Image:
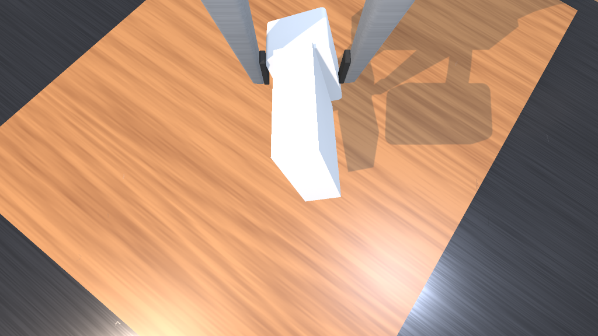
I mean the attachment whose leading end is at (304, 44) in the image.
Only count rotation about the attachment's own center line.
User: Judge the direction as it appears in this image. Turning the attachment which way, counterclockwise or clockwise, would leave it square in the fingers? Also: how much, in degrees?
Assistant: 17° clockwise
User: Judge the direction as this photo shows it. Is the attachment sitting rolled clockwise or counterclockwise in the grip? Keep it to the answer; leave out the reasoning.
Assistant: Counterclockwise
